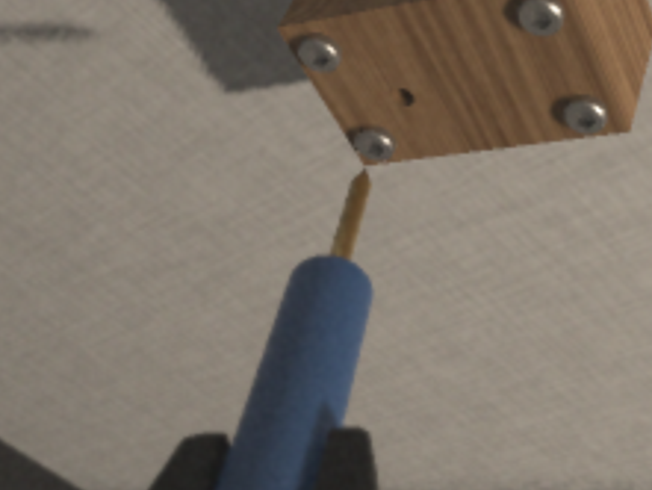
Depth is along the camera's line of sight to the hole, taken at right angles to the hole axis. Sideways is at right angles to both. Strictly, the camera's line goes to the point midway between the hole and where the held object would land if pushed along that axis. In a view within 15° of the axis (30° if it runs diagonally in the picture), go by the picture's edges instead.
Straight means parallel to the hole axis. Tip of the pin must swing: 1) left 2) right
2
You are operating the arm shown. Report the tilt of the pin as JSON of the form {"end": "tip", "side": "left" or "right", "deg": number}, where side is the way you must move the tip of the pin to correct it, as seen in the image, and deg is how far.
{"end": "tip", "side": "right", "deg": 4.2}
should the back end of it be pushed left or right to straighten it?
left
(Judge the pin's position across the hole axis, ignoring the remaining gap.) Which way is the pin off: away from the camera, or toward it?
toward
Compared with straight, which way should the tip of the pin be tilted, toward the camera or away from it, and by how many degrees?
Toward the camera, 20.0°
